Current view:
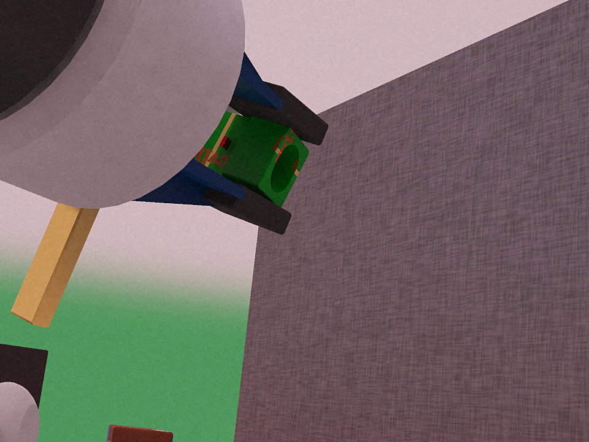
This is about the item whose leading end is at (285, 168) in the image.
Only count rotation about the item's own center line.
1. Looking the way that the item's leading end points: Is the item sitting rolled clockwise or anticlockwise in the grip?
anticlockwise
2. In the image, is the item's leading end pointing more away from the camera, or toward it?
toward
